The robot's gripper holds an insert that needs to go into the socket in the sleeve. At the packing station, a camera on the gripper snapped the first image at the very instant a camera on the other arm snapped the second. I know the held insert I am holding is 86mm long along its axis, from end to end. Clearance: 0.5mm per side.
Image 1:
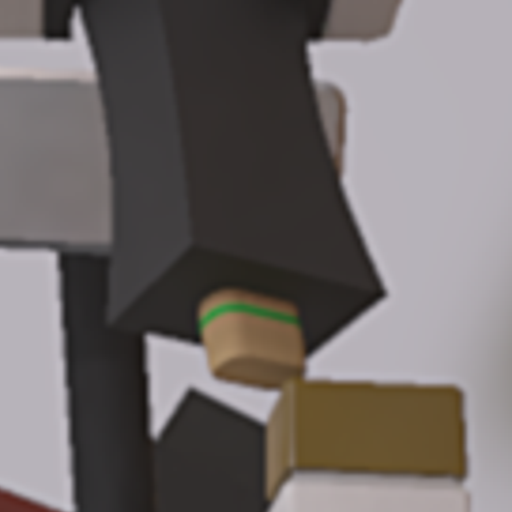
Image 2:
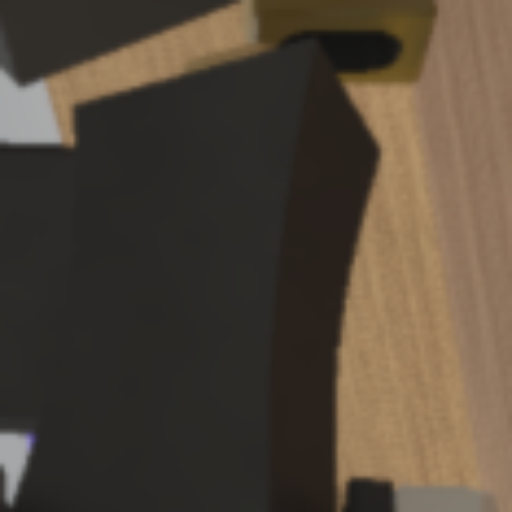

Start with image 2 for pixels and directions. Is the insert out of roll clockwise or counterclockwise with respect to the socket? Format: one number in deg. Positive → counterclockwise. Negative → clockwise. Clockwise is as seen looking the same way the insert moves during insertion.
29
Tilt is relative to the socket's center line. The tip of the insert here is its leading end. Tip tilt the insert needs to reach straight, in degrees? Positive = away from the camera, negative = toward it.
-11°
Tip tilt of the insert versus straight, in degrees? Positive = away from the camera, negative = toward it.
+11°
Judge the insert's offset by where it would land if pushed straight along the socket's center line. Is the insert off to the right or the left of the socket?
It's off to the left.
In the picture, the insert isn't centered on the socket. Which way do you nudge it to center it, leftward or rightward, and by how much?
Rightward, 6.6 mm
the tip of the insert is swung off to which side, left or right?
right
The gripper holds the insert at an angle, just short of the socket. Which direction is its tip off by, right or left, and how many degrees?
Right, 6 degrees
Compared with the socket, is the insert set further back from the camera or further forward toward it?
Further forward
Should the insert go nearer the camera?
No
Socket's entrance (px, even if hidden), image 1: (362, 400)
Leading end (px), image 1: (259, 374)
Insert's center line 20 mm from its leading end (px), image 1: (216, 138)
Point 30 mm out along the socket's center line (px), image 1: (350, 9)
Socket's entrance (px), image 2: (339, 52)
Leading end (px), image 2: (234, 69)
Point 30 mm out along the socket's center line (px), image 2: (365, 487)
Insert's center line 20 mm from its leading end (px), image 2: (203, 318)
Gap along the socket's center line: 1.7 mm
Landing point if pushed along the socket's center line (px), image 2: (234, 47)
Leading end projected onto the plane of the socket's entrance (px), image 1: (259, 397)
